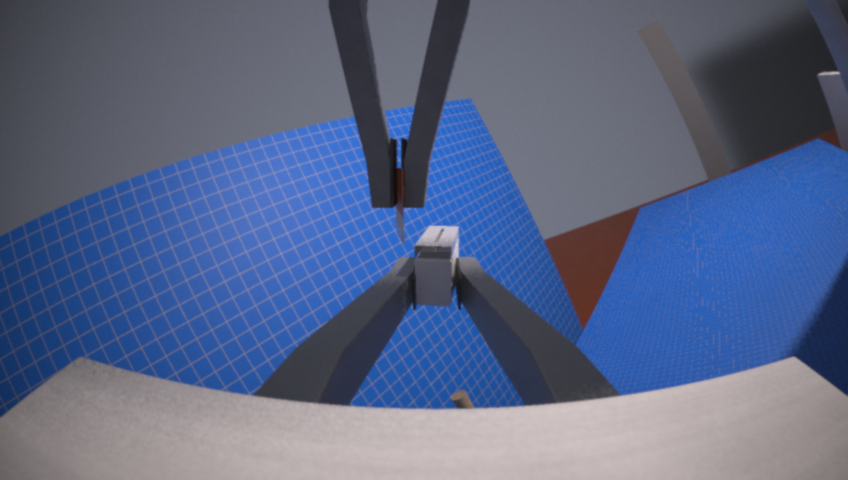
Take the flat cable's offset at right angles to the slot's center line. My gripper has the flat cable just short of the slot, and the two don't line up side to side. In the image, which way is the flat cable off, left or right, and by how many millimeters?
Left, 16 mm
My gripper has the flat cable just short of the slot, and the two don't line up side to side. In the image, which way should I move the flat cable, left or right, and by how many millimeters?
Right, 16 mm
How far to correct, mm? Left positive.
-16 mm
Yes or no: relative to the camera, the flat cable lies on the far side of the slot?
No
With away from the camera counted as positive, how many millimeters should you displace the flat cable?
4 mm
